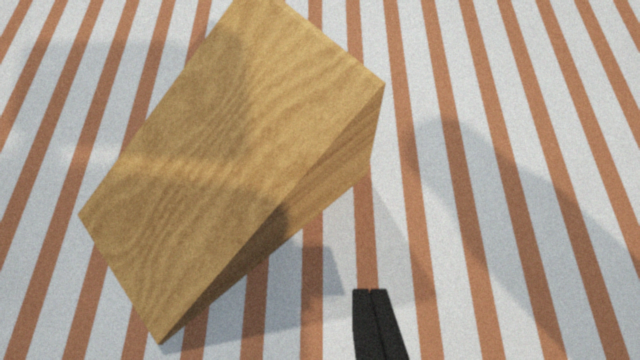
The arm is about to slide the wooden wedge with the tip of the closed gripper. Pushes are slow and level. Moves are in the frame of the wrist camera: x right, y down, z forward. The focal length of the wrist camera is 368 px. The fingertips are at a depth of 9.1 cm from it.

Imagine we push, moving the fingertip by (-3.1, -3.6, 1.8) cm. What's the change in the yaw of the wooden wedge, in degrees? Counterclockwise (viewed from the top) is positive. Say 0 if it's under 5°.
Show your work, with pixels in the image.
The push goes from (369, 310) to (257, 167).
In the image, it goes mostly up.
The center of mass is at (246, 151). Projected to the push's height, it's at (245, 147).
The push's line passes through the center of mass.
Pushing up, through the center of mass, slides it with almost no turn.
Answer: 0

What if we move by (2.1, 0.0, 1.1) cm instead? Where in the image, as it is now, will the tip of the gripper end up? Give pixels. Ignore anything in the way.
(437, 295)

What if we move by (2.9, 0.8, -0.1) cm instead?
(488, 345)
